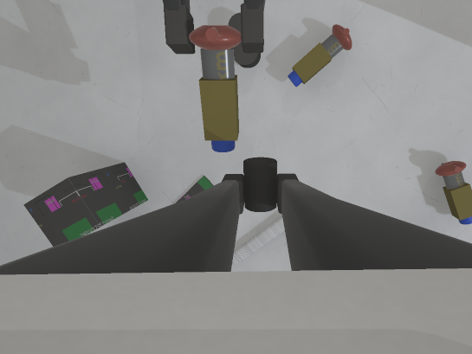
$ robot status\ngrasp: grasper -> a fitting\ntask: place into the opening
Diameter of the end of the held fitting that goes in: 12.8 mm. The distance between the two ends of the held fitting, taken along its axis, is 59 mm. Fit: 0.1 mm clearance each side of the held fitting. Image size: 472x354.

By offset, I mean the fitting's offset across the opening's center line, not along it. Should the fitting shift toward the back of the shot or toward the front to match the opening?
Toward the front

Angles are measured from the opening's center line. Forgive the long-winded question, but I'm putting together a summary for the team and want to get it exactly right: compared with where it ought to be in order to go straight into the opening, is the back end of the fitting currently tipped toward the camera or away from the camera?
Toward

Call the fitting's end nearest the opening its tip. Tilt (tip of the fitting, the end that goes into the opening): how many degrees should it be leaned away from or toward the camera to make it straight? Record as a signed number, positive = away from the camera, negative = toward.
-12.7°

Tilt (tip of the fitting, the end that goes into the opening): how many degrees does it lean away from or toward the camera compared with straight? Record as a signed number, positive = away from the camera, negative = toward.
12.7°

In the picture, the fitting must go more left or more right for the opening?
More right

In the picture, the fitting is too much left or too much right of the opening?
Too much left

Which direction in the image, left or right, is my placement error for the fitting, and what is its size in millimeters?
Left, 18.6 mm
